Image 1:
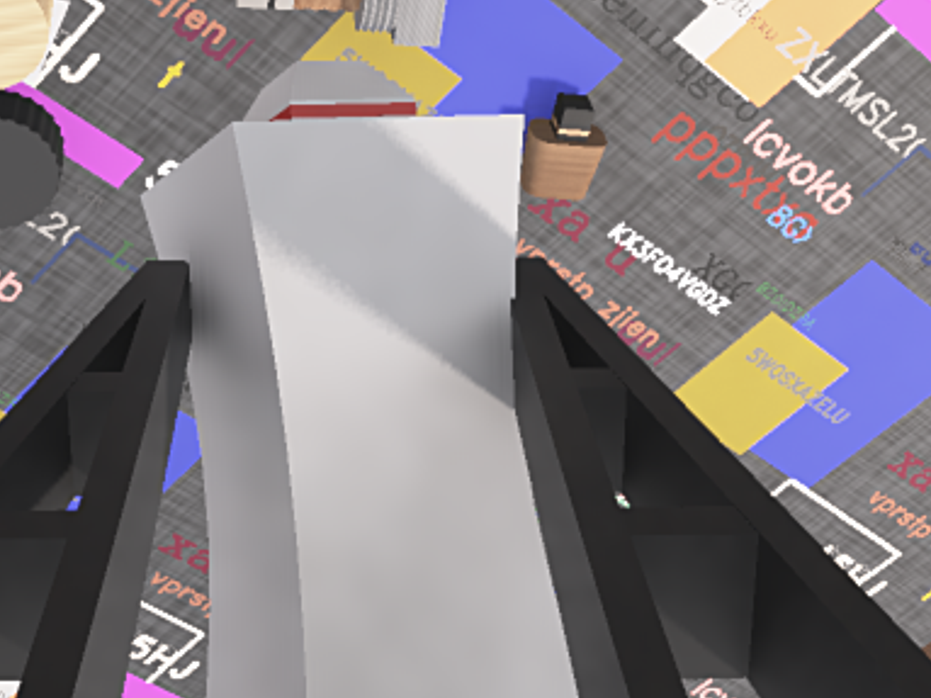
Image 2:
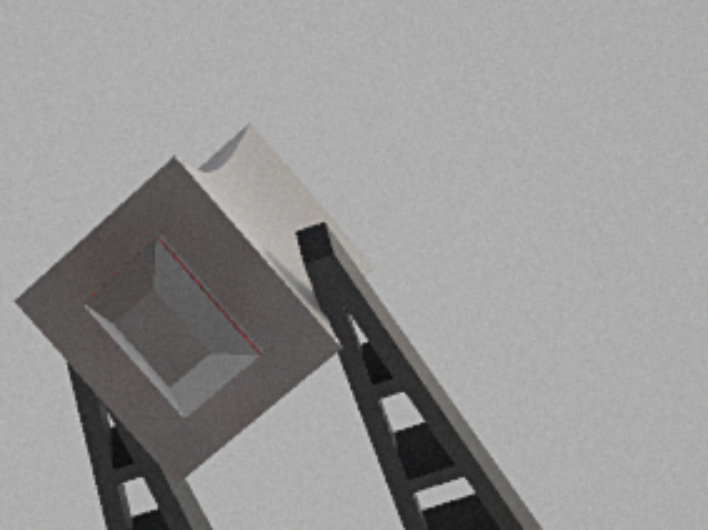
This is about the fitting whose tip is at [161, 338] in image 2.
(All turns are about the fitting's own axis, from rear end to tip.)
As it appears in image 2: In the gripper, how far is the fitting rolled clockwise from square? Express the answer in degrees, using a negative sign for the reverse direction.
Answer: -22
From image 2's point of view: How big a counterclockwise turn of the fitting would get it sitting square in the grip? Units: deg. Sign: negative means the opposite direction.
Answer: -22
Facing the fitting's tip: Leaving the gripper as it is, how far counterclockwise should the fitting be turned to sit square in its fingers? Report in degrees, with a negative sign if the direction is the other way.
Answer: -22
